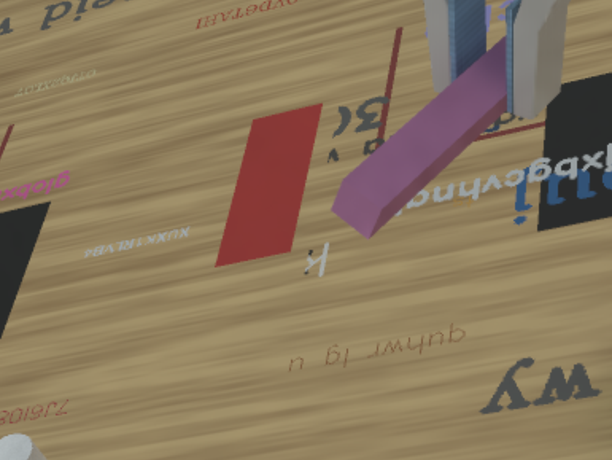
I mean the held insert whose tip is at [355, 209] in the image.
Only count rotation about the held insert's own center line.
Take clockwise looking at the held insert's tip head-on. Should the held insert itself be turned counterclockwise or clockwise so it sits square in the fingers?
Counterclockwise
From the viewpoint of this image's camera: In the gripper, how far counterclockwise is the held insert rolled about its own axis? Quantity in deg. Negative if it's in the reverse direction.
-24
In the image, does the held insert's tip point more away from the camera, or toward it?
Toward
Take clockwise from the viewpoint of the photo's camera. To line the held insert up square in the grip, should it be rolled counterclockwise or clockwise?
Counterclockwise
